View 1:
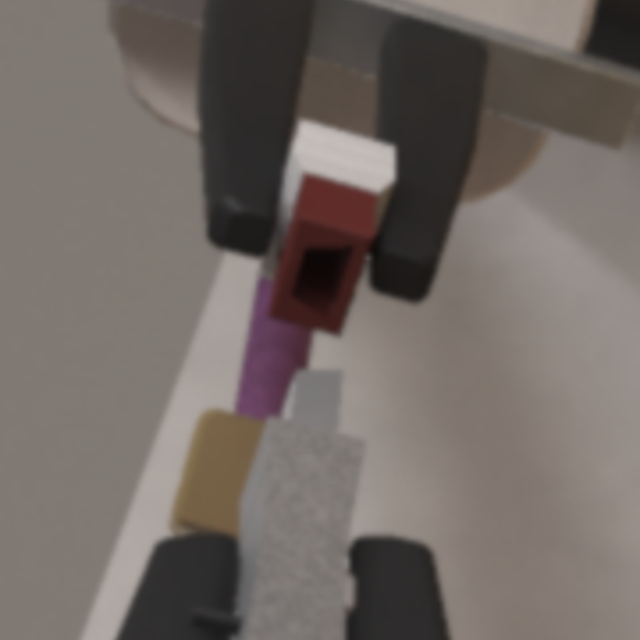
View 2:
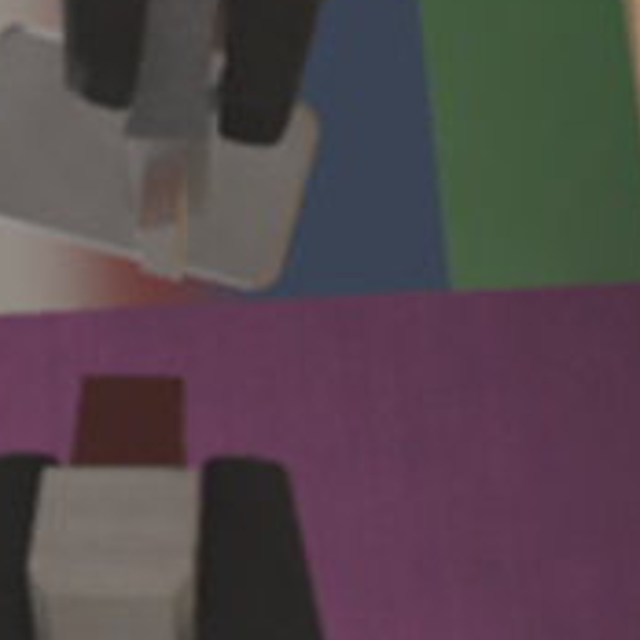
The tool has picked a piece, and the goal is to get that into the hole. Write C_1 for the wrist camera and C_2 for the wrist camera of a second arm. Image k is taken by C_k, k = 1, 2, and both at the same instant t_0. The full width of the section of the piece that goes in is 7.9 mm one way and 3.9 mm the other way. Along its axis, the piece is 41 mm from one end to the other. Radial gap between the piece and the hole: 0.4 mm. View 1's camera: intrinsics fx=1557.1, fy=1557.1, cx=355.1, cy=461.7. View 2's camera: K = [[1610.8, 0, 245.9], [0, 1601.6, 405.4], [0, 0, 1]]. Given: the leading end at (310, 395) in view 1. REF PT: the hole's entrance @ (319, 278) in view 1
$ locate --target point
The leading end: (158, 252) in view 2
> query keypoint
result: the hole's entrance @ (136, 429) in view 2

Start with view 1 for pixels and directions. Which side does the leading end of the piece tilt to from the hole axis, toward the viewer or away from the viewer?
toward

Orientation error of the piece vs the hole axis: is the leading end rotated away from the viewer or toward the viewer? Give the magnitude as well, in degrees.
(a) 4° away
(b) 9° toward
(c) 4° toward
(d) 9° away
b
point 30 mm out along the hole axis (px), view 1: (303, 424)
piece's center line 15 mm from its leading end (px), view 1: (299, 507)
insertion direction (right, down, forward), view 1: [0.03, -0.53, 0.85]
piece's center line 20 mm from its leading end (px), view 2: (174, 115)
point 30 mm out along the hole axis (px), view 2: (157, 220)
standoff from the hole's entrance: 25.0 mm
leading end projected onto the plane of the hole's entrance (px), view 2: (141, 431)
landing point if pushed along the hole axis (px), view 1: (323, 277)

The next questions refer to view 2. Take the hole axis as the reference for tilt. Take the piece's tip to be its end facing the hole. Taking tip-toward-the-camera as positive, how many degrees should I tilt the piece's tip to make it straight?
9 degrees
